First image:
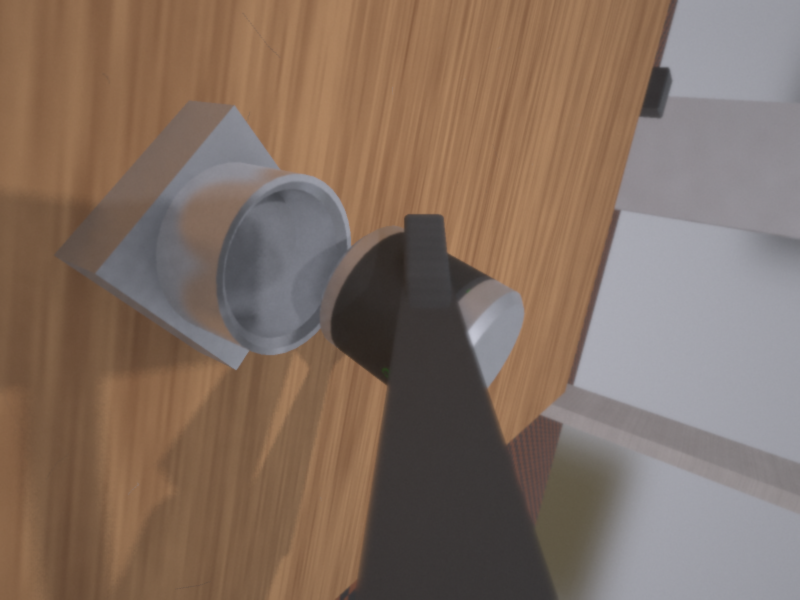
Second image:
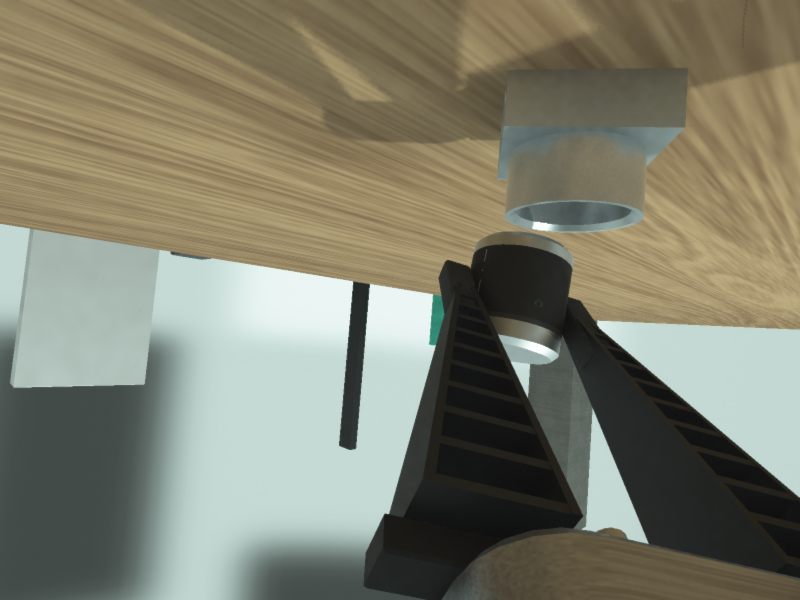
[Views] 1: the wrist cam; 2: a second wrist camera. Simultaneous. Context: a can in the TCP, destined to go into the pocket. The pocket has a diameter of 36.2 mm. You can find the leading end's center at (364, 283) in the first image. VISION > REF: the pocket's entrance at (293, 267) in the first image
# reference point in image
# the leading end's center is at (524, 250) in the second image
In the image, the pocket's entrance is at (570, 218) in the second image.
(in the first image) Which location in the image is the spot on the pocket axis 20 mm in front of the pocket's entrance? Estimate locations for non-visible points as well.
(360, 288)
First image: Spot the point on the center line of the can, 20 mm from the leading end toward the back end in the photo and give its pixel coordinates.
(425, 323)
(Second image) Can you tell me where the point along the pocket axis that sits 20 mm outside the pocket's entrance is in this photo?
(567, 277)
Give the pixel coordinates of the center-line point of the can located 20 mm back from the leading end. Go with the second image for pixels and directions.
(513, 303)
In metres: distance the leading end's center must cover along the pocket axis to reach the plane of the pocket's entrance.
0.010 m
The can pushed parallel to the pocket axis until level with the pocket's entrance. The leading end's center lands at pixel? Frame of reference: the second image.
(525, 221)
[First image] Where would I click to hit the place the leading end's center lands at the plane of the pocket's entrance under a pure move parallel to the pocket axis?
(334, 274)
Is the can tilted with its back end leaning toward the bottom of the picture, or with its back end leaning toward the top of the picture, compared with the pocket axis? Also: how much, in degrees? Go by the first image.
13.8 degrees down
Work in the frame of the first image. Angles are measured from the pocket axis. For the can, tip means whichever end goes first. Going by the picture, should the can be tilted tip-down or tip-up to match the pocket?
tip-down
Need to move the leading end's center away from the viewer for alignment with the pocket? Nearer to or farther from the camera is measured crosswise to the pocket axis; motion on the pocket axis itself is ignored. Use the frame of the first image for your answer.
no
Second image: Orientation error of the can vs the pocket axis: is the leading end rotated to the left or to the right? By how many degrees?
5.7 degrees right
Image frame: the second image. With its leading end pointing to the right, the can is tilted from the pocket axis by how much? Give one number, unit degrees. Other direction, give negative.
+5.7
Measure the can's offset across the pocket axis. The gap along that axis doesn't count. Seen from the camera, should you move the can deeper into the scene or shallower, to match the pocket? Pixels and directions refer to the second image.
Shallower
